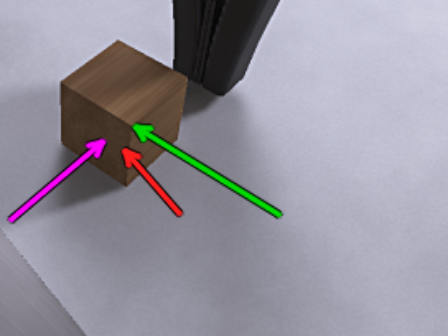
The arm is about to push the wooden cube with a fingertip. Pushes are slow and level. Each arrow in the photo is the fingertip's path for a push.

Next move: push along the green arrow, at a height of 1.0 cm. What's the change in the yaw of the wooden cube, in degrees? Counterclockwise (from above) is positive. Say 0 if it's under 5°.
0
